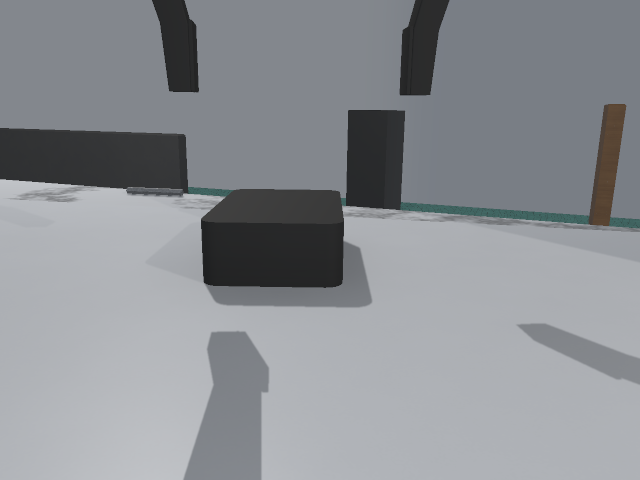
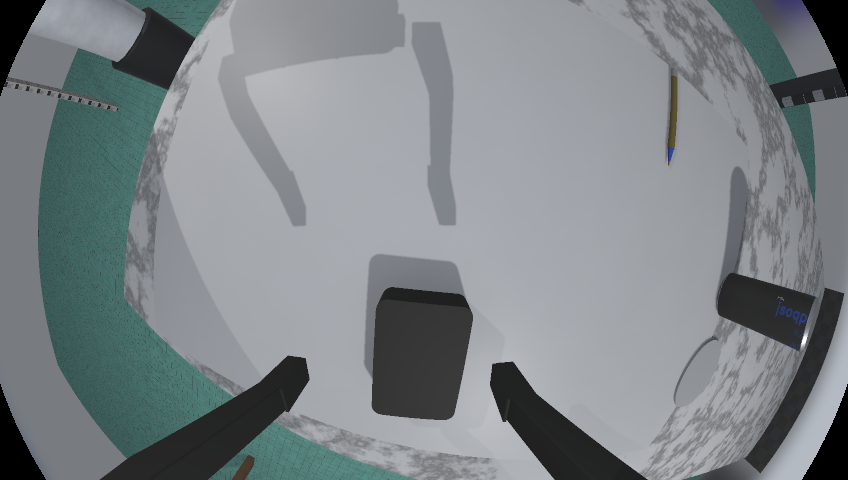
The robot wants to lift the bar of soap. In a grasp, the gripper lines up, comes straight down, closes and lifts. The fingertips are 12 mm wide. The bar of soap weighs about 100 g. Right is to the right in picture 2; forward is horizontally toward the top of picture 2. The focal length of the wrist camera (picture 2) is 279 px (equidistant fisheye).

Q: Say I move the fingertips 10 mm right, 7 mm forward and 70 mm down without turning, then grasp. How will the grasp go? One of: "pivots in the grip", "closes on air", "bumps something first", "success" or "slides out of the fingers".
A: success

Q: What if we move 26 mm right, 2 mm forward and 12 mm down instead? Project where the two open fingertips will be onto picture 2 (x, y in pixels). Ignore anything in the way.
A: (367, 357) and (537, 353)

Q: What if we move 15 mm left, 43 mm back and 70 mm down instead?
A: (333, 366) and (444, 370)

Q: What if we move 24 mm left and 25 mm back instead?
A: (274, 400) and (434, 417)

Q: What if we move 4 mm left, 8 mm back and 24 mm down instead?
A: (319, 356) and (471, 361)
